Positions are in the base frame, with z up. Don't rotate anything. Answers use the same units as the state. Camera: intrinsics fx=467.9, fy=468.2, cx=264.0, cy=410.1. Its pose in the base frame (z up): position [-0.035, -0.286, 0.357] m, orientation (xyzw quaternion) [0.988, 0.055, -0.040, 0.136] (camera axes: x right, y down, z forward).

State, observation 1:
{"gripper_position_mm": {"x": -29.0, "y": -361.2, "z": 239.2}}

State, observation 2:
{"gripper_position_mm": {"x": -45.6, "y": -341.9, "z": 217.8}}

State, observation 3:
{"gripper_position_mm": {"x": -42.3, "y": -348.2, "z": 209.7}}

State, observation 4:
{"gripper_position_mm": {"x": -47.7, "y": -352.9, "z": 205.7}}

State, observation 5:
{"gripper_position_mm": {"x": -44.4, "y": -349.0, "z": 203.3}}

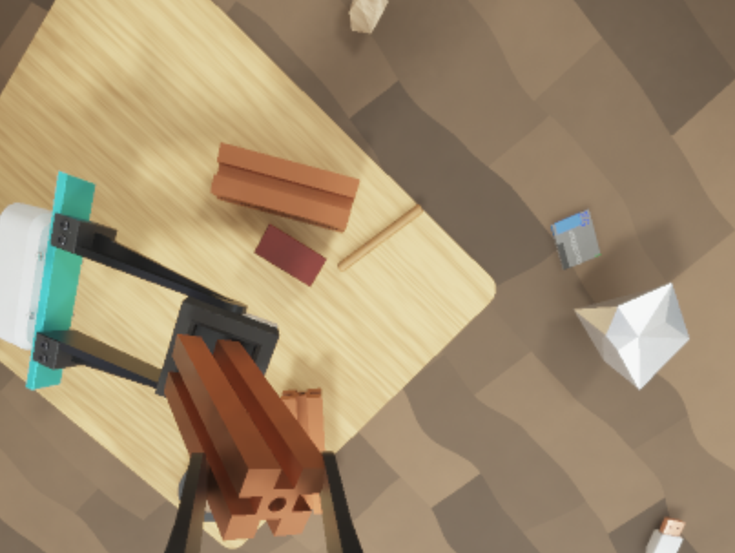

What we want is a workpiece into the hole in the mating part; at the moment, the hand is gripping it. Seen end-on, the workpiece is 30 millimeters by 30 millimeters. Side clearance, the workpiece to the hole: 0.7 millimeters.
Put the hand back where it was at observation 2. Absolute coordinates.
{"x": -45.6, "y": -341.9, "z": 217.8}

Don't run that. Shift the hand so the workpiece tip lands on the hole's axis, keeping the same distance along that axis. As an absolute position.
{"x": -38.5, "y": -350.4, "z": 202.5}
